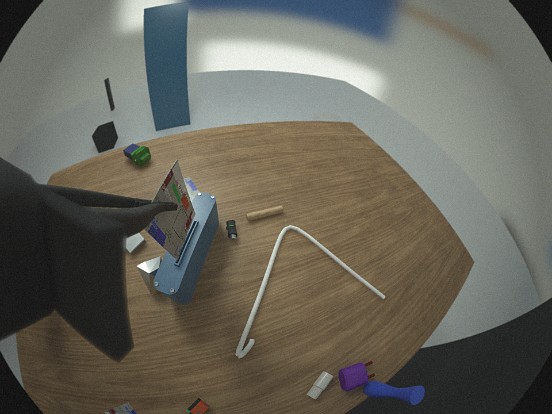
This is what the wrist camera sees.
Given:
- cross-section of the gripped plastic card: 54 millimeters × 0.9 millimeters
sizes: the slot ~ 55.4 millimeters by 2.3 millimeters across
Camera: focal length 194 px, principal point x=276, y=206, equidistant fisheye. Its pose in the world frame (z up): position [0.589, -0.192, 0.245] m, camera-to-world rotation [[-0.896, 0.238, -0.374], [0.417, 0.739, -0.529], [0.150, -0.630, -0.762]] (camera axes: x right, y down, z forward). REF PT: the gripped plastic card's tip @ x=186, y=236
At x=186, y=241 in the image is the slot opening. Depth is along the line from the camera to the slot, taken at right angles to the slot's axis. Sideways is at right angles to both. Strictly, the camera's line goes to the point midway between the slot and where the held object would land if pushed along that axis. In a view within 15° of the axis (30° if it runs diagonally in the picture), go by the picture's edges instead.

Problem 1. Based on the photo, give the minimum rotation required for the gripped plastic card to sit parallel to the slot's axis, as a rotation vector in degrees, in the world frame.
[10, -2, 0]

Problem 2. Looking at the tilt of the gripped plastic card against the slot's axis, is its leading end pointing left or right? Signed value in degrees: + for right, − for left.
4

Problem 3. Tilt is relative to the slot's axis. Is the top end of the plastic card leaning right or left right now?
Left

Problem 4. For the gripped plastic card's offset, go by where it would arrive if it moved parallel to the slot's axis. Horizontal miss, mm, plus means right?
2.3 mm

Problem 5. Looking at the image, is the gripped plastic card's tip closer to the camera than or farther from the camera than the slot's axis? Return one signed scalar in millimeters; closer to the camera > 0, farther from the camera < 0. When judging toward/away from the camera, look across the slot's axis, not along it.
3.5

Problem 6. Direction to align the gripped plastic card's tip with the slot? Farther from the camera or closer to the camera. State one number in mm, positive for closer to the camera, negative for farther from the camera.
-3.5

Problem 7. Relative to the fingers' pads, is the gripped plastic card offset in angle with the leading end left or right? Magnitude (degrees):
left, 4 degrees

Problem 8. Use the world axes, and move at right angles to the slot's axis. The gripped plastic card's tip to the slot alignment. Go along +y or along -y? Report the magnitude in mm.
-y, 3.0 mm

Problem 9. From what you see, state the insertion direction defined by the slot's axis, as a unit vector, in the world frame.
[0.00, 0.00, -1.00]

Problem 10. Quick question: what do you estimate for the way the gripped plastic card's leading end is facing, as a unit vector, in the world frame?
[-0.03, -0.17, -0.98]

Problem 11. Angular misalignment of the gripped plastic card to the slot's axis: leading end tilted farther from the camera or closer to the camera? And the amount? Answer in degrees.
farther, 9 degrees

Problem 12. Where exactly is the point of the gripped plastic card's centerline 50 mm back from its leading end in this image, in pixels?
x=172, y=214

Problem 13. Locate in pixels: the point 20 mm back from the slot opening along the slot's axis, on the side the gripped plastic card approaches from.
x=181, y=231

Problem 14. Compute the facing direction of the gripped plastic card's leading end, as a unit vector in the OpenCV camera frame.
[-0.19, 0.49, 0.85]

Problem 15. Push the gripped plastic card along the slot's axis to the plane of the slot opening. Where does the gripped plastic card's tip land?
x=189, y=242

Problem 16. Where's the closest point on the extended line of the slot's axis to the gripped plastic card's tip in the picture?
x=183, y=234
